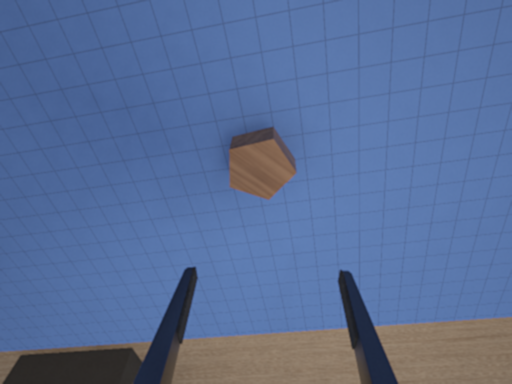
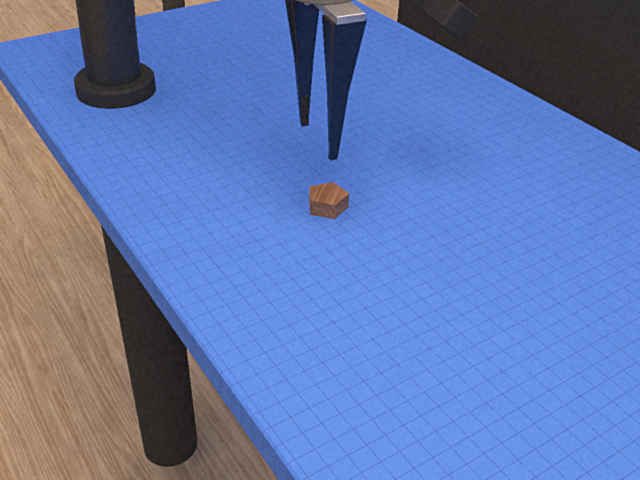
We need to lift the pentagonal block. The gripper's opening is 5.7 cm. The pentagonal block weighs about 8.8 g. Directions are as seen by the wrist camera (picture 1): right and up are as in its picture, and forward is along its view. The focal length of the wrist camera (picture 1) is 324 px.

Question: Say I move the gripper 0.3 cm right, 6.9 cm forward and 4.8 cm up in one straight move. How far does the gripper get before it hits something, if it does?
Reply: About 7.6 cm

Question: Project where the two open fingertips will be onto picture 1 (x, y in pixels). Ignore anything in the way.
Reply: (222, 167) and (315, 168)

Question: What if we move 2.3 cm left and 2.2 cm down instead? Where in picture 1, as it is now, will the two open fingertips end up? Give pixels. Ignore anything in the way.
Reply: (139, 324) and (279, 329)

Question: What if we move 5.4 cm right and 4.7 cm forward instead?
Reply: (310, 251) and (415, 253)

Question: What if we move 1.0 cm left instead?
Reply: (171, 272) and (312, 275)

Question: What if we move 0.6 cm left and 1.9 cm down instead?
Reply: (183, 319) and (324, 323)

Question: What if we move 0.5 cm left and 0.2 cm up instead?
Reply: (184, 268) and (325, 271)

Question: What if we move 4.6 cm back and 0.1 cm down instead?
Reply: (165, 318) and (384, 324)
